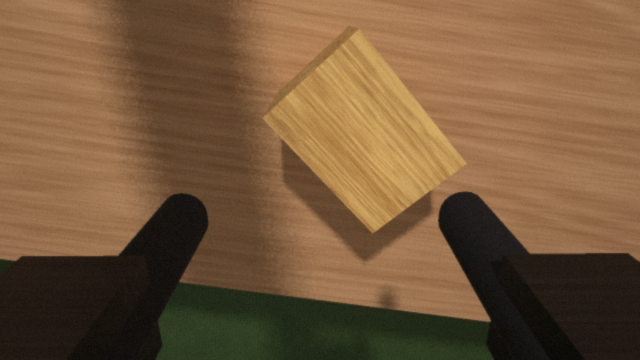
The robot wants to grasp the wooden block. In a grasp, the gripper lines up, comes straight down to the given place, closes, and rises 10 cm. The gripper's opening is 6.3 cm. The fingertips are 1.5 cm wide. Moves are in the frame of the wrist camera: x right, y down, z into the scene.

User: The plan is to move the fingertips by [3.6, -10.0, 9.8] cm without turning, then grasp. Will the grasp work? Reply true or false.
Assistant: false

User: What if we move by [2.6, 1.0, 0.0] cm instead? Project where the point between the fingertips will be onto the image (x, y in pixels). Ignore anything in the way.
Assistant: [418, 253]

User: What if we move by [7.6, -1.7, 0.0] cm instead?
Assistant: [600, 154]
